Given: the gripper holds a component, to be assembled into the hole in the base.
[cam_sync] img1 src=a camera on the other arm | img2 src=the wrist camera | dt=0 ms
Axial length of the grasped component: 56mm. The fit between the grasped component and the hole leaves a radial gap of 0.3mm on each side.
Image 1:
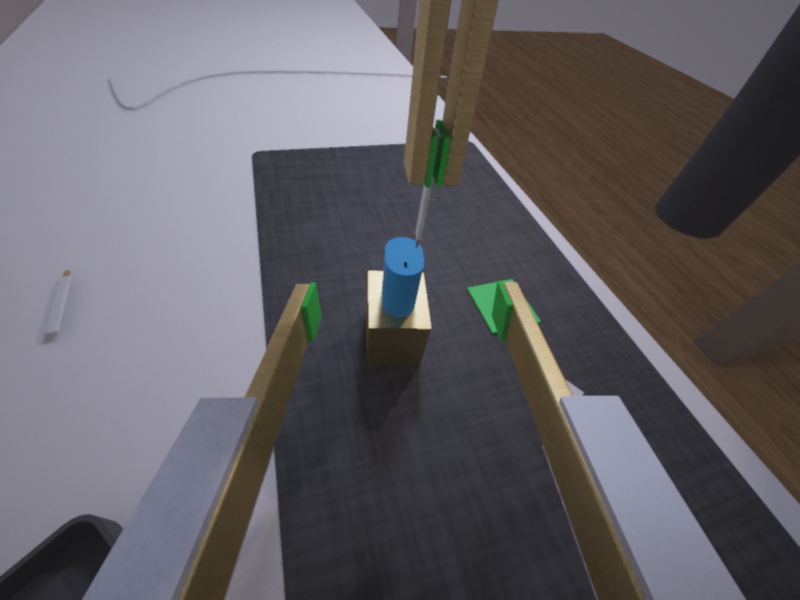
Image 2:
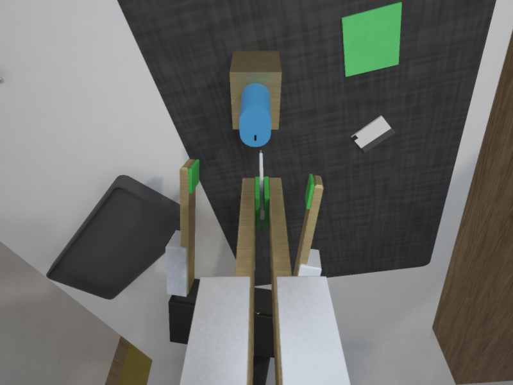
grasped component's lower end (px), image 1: (416, 247)
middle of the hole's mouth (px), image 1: (405, 265)
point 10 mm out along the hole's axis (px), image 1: (407, 250)
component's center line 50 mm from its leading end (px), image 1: (434, 148)
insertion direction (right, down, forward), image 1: [-0.10, 0.63, 0.77]
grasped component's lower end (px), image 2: (260, 150)
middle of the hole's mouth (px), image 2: (255, 137)
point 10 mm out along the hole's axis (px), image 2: (255, 146)
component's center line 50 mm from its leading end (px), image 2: (262, 206)
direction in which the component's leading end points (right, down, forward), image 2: [0.00, -0.66, 0.75]
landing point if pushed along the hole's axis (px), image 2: (260, 139)
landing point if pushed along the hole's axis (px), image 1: (412, 266)
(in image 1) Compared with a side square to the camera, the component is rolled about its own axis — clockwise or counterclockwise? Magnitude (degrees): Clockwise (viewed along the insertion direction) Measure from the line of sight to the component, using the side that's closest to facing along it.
Unclear from this view: probably between 19.0° clockwise and 26.0° counterclockwise. I'd look again from closer, or from another side.
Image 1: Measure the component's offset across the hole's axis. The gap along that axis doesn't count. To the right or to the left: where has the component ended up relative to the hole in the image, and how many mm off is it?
To the right, 4 mm
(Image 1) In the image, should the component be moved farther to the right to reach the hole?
No
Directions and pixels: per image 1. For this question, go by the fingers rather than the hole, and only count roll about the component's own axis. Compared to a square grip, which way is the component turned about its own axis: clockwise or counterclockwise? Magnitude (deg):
Unclear from this view: probably between 10.0° clockwise and 34.0° counterclockwise. A closer look or another angle would help.
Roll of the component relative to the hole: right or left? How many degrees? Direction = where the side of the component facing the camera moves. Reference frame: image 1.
Unclear from this view: somewhere between 15.0° left and 29.0° right. A closer look or another angle would help.
